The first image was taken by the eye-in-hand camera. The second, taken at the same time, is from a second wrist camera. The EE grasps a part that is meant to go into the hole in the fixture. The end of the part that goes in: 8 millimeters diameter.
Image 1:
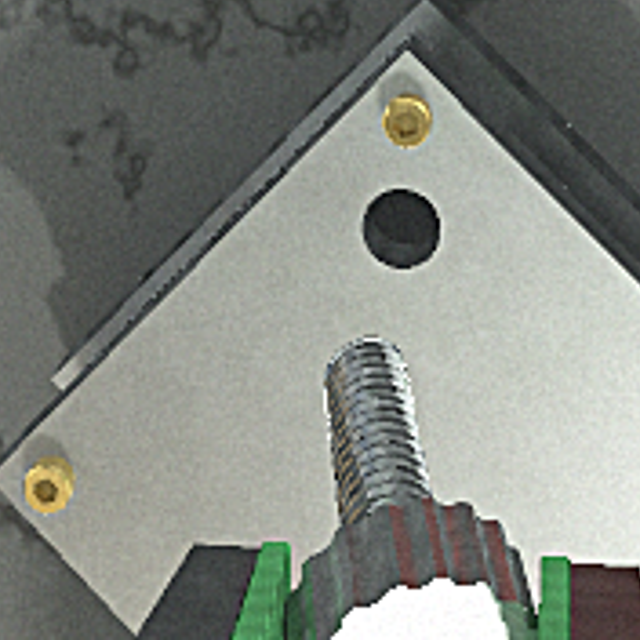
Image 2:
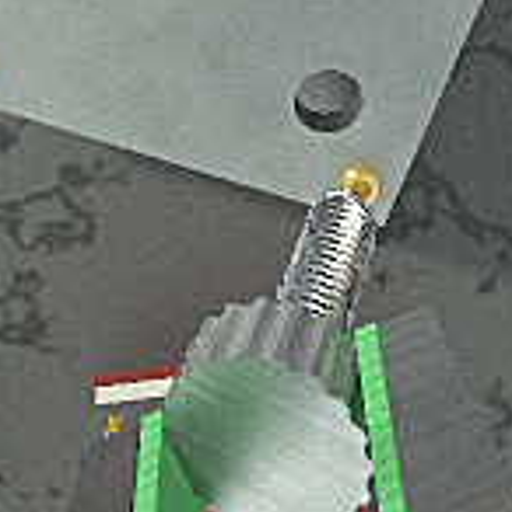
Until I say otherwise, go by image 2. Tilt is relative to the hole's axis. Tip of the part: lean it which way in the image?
Left
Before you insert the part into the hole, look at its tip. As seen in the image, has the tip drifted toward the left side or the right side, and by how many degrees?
The right side, 18 degrees
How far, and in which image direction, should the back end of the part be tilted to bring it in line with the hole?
18° to the right
